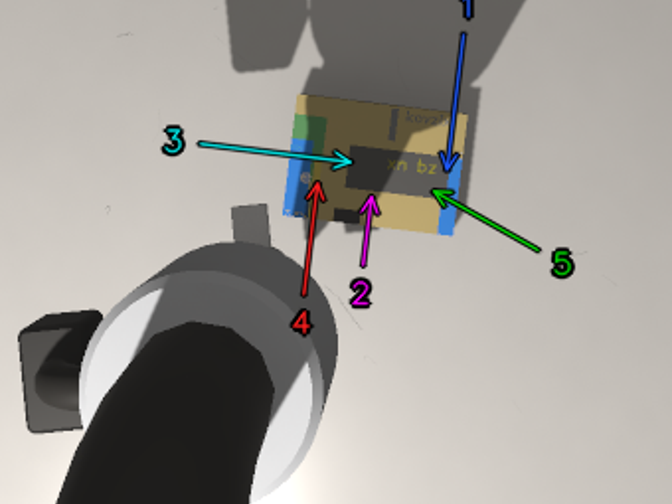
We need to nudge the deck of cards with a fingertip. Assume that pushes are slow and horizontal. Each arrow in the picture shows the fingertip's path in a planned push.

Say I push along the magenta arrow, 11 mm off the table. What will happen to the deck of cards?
It slides along with almost no turn.

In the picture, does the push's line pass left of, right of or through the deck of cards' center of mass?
Through it

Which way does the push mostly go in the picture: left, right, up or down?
up
